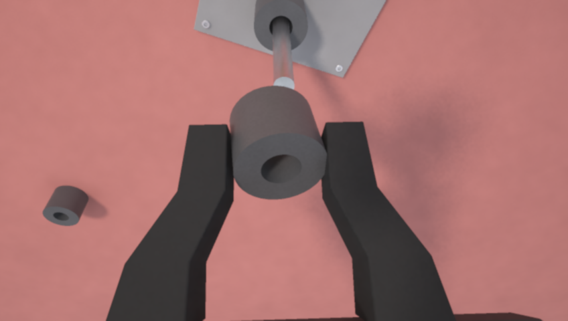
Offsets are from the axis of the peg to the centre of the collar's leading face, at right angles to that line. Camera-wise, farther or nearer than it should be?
Nearer
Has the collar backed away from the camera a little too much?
No
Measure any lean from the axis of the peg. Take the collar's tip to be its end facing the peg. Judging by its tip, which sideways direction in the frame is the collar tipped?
Left
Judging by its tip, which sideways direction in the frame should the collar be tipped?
Right
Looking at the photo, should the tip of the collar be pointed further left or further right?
It should be pointed further right.
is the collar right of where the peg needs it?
no
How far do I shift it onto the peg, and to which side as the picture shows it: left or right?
5 mm to the right
